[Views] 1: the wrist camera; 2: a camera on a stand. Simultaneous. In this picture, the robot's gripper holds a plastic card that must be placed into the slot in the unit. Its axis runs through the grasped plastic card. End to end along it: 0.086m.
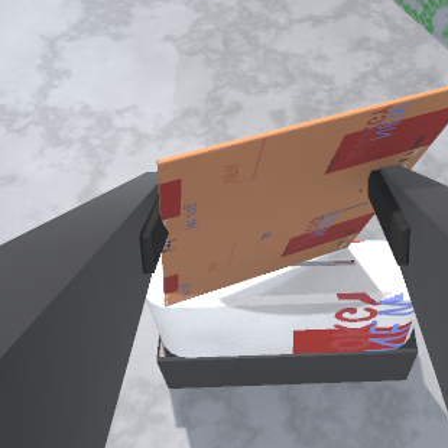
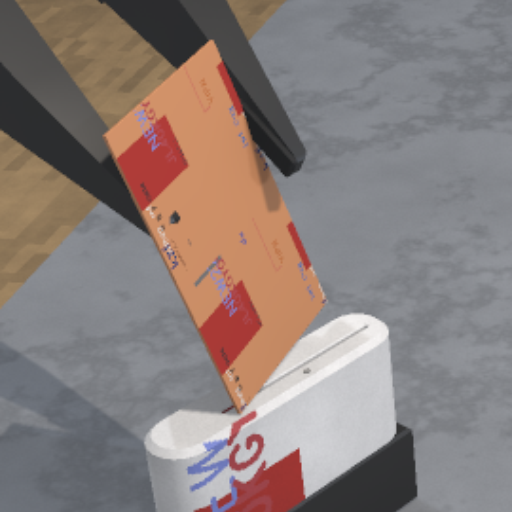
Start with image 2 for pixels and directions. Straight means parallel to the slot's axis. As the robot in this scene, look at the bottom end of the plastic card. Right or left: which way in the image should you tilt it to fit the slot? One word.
left

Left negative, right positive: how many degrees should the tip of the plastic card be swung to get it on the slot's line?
-15°

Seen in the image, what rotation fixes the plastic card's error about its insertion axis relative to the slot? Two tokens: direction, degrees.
clockwise 20

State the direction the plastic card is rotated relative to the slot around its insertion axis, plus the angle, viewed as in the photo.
counterclockwise, 20°

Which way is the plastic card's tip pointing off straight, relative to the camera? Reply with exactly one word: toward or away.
toward

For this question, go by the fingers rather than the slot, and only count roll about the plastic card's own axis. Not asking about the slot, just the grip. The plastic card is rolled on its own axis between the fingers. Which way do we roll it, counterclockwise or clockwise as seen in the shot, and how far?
Clockwise, 19°

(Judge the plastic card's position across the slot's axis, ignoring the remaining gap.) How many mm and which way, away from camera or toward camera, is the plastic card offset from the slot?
3.1 mm away from the camera.

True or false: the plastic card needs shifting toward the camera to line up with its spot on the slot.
True

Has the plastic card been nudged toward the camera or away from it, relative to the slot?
Away from it

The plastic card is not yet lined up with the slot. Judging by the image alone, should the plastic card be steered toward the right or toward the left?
Toward the right

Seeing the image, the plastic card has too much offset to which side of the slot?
The left
